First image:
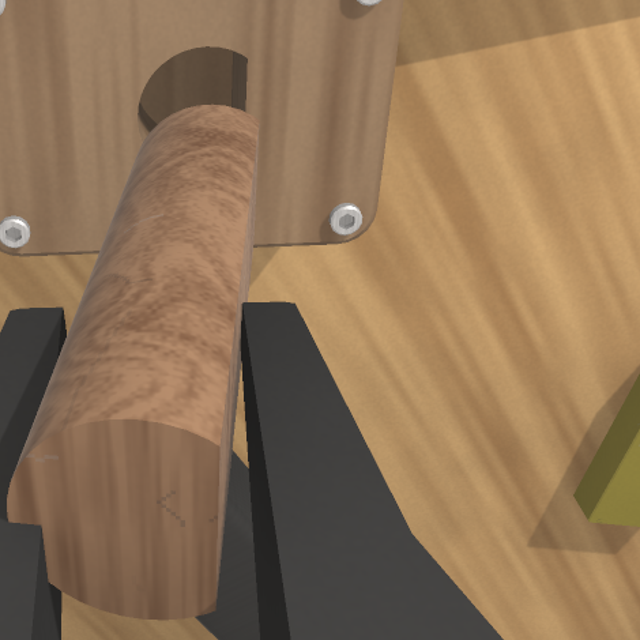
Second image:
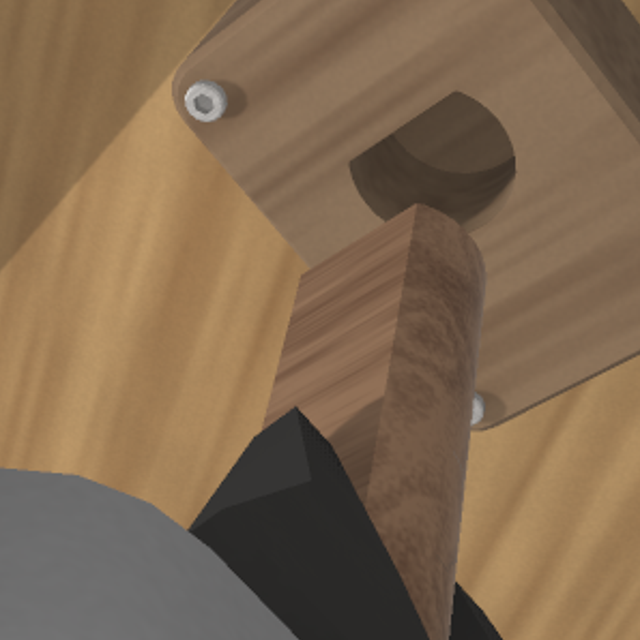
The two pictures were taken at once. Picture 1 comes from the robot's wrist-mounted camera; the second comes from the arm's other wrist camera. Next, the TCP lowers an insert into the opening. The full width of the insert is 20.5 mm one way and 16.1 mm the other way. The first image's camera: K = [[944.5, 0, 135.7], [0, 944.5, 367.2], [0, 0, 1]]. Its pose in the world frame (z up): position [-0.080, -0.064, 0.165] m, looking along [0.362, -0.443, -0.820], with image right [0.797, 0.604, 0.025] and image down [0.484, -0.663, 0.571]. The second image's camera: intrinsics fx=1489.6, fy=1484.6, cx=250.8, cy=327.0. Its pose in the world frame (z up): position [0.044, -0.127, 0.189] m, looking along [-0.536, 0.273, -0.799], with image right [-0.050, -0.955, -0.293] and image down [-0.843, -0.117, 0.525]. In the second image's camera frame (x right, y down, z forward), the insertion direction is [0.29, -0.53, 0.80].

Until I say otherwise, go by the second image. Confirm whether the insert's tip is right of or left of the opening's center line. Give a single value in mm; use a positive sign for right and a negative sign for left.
+1.1

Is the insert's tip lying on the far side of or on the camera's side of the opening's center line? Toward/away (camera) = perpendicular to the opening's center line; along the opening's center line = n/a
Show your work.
The second image: leading end at (392, 274), opening at (430, 164)
The first image: leading end at (211, 181), opening at (206, 116)
Let g be the gap along the axis, d the offset away from the second image's camera, and s the offset to the right in the second image
s ≈ 1.1 mm
In the second image it looks 12.7 mm out along the axis: 0.47 g + 0.88 d - 0.01 s = 12.7
In the first image it looks 8.2 mm out along the axis: 0.35 g - 0.9 d + 0.27 s = 8.2
Solving: g = 25.2 mm, d = 1.0 mm
=> far side

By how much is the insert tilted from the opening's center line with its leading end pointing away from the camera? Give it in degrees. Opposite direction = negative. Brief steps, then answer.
If it were straight, the insert would be seen about 33° from end-on
It's seen about 39° from end-on
Its back end leans 39 - 33 = 6° away from the camera, so its leading end points towards the camera
=> -6
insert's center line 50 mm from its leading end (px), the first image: (163, 413)
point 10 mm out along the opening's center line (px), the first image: (212, 140)
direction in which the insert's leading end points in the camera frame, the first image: [0.15, -0.56, 0.81]
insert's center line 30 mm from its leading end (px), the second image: (356, 469)
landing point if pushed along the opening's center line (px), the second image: (436, 174)
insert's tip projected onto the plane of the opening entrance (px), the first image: (196, 114)
